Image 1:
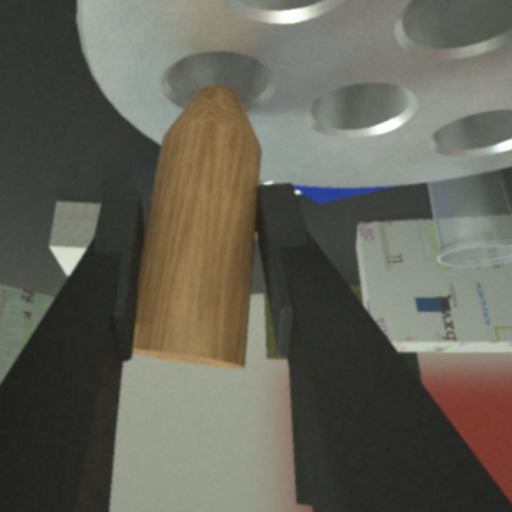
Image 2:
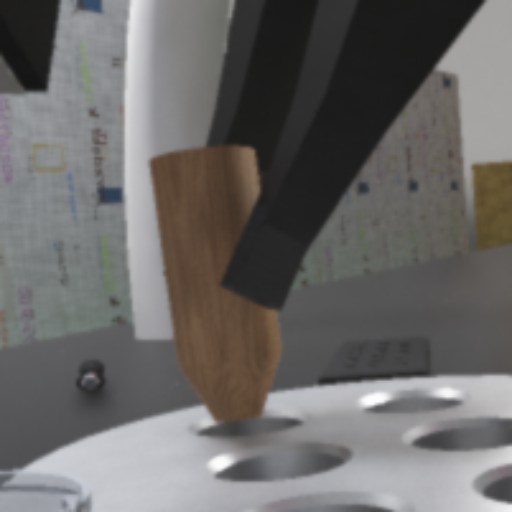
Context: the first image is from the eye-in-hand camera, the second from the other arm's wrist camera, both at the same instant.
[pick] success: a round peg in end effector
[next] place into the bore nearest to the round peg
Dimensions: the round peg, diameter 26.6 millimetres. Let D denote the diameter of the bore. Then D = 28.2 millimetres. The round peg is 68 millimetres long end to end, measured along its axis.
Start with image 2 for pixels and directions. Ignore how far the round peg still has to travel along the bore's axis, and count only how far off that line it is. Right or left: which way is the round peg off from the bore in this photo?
It's off to the left.
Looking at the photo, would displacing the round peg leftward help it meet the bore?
No
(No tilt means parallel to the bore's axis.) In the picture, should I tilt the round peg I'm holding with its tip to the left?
Yes
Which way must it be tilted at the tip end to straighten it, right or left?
left
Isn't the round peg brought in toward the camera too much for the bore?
Yes
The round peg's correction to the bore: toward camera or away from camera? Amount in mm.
Away from camera, 1.3 mm.
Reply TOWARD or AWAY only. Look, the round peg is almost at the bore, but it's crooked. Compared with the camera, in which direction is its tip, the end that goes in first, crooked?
TOWARD
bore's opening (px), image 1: [218, 86]
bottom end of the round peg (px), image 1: [218, 97]
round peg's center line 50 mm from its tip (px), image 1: [194, 277]
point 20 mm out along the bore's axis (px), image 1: [217, 151]
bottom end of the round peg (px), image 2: [238, 418]
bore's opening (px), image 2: [249, 422]
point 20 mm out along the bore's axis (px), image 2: [242, 346]
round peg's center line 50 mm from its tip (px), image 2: [211, 225]
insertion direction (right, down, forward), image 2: [0.07, 0.99, 0.12]
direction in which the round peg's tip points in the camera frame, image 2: [0.13, 0.99, 0.03]
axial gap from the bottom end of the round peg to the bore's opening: 1.6 mm
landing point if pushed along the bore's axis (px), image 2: [239, 424]
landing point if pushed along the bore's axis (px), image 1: [218, 92]
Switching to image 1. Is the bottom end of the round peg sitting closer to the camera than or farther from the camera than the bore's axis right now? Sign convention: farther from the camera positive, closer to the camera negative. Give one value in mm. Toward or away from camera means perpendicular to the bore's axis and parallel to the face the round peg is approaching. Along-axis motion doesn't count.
3.0
